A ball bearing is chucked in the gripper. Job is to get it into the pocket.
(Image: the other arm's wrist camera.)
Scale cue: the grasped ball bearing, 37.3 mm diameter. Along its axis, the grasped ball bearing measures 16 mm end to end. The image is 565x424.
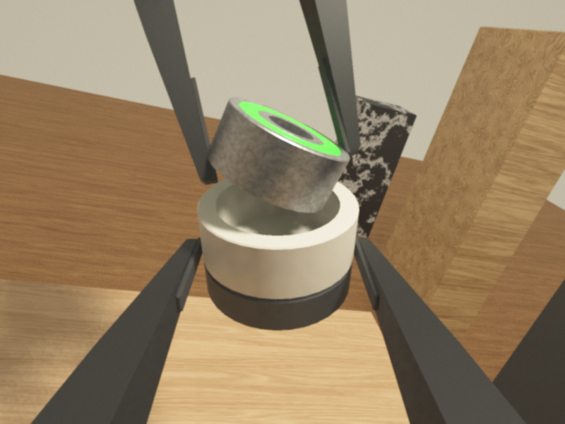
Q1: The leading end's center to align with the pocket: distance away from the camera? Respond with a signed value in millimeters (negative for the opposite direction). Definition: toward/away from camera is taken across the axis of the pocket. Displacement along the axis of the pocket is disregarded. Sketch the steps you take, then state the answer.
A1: Leading end at (267, 177), pocket at (278, 201)
Gap along the axis ≈ 8.3 mm
Pushed straight in, it lands at (267, 202)
Its miss has a component of 0.8 px closer to the camera
Scale that way ≈ 1.58 px/mm
Offset = 0.8 / 1.58 = 0.5 mm
=> 0.5

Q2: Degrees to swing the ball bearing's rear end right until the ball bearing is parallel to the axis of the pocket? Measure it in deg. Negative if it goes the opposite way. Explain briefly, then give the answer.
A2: Leading end at (267, 177)
10 mm back along its center line: (281, 147)
If it were straight, that would be at (266, 145)
The difference has a component of 15.1 px right
At about 3.53 px/mm, that's 15.1 / 3.53 = 4.3 mm
Its rear end leans asin(4.3 / 10) = 25° that way, so its leading end points left
=> -25

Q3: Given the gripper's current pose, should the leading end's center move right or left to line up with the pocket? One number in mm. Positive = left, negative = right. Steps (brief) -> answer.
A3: Leading end at (267, 177), pocket at (278, 201)
Gap along the axis ≈ 8.3 mm
Pushed straight in, it lands at (267, 202)
Its miss has a component of 10.2 px left
Scale that way ≈ 3.26 px/mm
Offset = 10.2 / 3.26 = 3.1 mm
=> -3.1

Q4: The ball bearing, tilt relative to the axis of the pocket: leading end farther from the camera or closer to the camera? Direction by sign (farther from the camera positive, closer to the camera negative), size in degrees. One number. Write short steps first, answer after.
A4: If it were straight, the ball bearing would be seen about 65° from end-on
It's seen about 72° from end-on
Its rear end leans 72 - 65 = 7° farther from the camera, so its leading end points closer to the camera
=> -7

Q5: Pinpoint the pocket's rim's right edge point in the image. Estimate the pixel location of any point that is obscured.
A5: (339, 200)

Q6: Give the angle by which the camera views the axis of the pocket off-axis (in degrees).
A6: 61°

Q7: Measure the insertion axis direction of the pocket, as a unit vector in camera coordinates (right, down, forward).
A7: [0.00, 0.86, 0.51]

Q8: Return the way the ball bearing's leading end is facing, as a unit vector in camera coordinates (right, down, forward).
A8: [-0.43, 0.83, 0.36]
